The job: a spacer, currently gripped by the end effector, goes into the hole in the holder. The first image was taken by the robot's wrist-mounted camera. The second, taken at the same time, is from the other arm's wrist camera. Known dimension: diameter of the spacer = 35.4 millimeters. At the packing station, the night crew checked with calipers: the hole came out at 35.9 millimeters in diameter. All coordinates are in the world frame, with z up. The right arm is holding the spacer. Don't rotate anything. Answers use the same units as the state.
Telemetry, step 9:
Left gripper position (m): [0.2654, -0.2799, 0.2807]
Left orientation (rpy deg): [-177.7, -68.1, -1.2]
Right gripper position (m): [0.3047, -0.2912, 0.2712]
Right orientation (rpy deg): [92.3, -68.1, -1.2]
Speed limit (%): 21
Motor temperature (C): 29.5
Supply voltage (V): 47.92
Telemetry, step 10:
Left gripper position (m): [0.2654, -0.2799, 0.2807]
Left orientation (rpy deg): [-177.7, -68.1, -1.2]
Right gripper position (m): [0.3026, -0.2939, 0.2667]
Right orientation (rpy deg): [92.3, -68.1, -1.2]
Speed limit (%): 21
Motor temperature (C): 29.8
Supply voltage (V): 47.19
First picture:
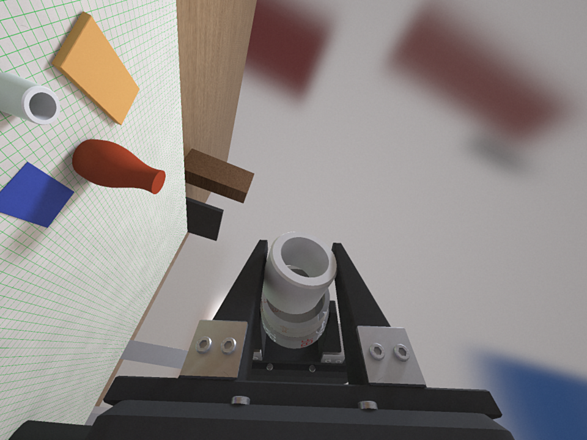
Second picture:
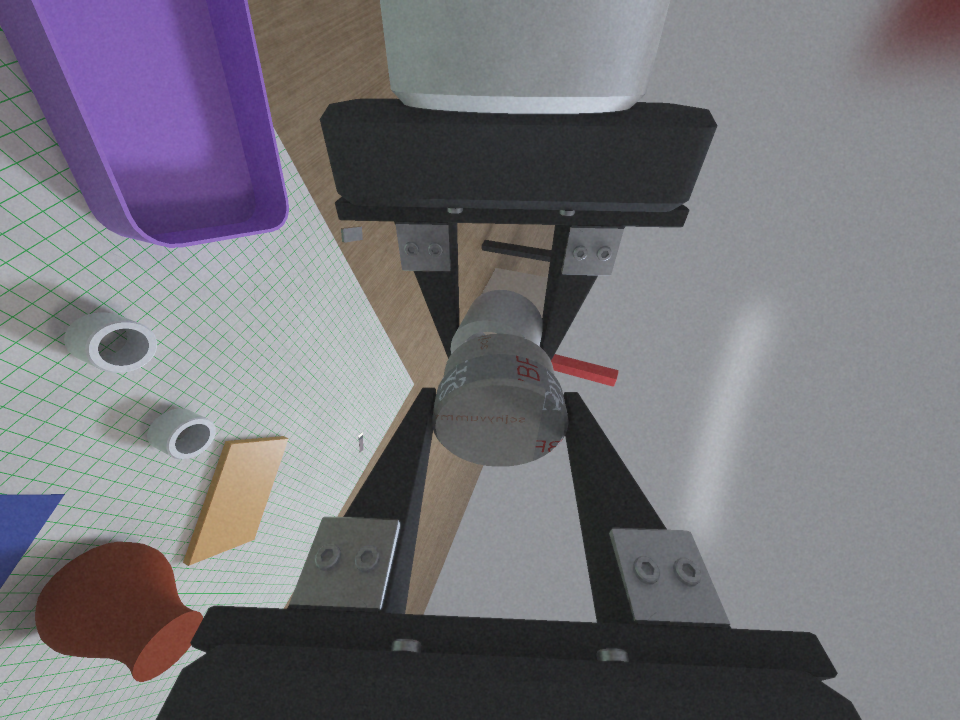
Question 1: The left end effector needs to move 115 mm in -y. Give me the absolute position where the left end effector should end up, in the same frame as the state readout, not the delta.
[0.2654, -0.3949, 0.2807]
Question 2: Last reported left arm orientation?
[-177.7, -68.1, -1.2]
